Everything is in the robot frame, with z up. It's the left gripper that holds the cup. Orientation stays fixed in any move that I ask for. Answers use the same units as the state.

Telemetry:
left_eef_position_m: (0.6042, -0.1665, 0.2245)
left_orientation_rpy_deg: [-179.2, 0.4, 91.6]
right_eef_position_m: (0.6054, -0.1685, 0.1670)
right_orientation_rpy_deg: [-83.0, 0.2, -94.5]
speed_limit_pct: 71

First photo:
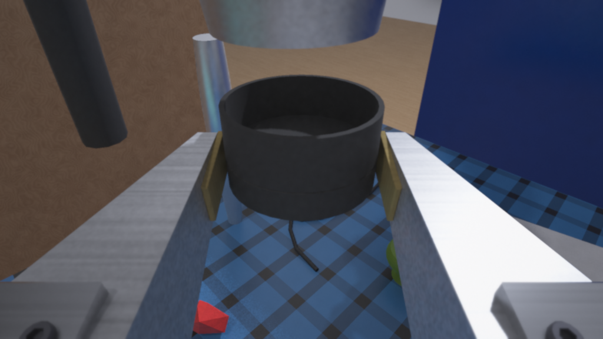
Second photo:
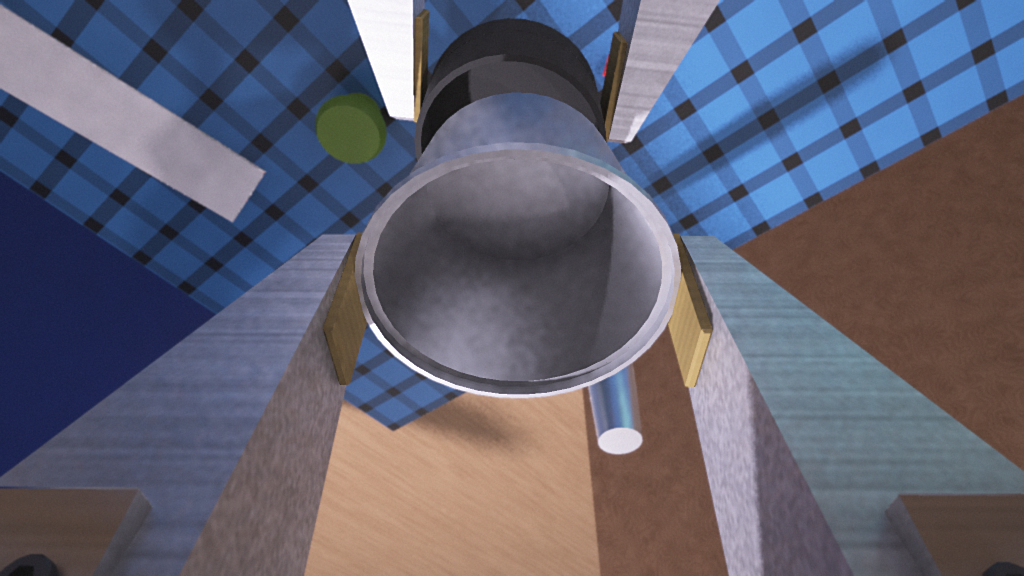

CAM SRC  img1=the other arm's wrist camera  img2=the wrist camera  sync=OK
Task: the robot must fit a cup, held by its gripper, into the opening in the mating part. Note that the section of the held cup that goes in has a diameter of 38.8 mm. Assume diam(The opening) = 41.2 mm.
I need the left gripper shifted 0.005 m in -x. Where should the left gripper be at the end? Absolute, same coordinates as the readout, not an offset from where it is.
(0.5992, -0.1665, 0.2245)
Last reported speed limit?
71%
